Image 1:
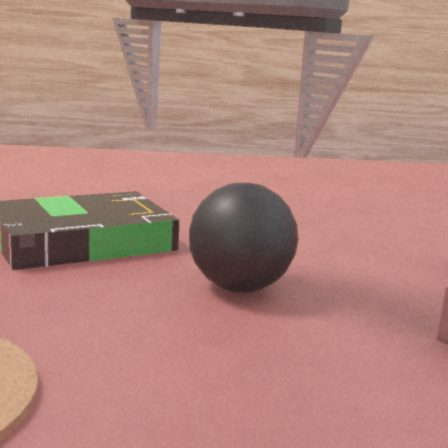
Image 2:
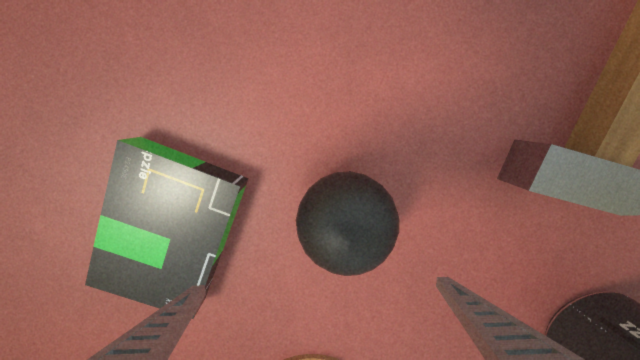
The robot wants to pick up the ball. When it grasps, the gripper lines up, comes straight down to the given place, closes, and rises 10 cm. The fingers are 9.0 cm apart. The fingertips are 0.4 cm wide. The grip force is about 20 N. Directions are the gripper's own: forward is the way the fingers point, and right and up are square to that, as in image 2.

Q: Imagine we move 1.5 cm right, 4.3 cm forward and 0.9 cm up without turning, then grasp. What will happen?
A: It's held firmly, and lifts cleanly.

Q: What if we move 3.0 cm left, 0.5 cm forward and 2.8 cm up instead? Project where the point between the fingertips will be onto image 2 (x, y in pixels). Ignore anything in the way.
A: [241, 216]

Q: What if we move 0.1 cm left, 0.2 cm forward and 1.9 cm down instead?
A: [319, 322]

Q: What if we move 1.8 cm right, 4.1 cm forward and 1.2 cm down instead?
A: [353, 256]
